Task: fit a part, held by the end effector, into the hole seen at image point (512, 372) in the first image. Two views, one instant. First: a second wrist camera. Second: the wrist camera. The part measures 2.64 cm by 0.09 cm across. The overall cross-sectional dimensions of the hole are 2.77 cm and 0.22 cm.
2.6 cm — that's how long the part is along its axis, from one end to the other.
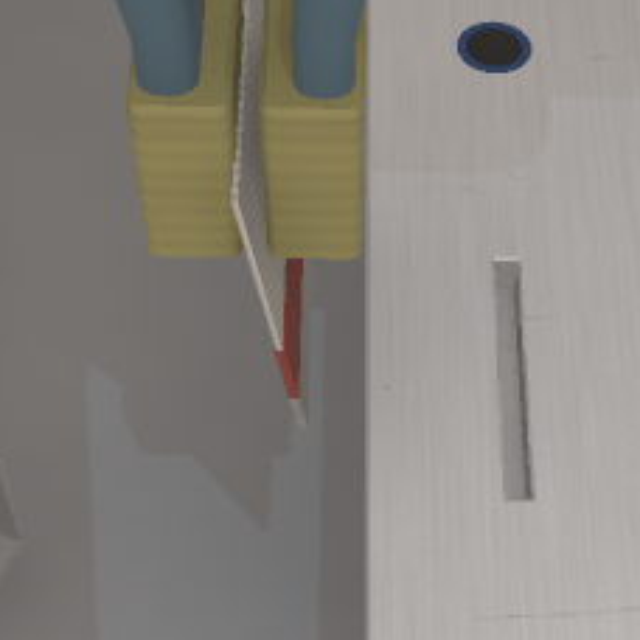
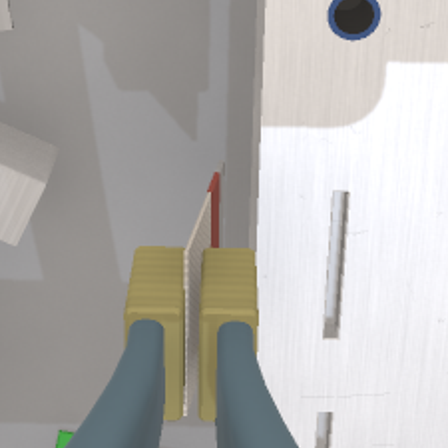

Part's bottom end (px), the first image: x=306, y=315
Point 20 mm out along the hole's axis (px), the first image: x=538, y=203
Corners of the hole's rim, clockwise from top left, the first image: x=494, y=258, x=517, y=259, x=532, y=497, x=506, y=497
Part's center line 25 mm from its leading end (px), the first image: x=243, y=88
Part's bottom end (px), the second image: x=220, y=234
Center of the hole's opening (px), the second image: x=335, y=268
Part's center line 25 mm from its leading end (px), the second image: x=186, y=333
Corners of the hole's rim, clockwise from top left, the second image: x=334, y=192, x=348, y=193, x=337, y=339, x=324, y=338
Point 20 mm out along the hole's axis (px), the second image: x=351, y=350
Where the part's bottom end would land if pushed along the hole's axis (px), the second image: x=220, y=233
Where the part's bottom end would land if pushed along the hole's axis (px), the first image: x=306, y=318
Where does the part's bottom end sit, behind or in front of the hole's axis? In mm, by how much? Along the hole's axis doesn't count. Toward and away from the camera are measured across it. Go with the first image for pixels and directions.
Behind, 5.0 mm
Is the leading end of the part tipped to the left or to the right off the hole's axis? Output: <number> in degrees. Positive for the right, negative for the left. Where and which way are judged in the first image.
10
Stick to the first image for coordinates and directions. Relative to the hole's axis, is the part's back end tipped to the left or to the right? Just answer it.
Left
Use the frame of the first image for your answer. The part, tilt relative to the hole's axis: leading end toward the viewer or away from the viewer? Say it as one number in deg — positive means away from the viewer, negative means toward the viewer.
0
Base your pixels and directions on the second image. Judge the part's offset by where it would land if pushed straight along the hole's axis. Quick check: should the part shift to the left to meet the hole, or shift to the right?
It should shift to the right.
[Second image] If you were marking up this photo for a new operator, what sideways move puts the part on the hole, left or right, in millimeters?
Right, 18.0 mm
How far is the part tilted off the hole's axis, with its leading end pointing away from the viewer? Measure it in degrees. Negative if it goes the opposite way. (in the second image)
2
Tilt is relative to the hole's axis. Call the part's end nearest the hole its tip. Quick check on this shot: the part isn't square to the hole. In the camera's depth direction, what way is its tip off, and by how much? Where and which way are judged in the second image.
Away from the camera, 2°
